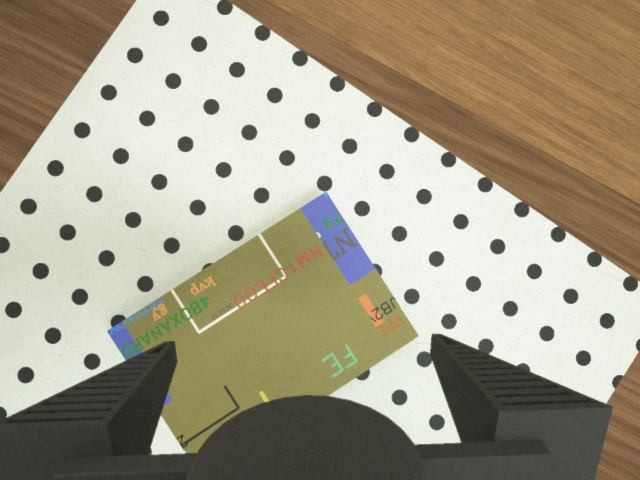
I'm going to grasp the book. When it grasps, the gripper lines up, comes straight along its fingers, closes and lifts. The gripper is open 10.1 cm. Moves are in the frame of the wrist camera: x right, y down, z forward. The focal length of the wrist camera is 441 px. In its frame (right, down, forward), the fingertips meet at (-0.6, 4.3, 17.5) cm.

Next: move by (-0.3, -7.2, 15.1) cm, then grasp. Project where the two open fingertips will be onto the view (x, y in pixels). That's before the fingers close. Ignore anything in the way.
(238, 201) and (375, 199)

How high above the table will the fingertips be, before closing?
1.3 cm

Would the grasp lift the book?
No
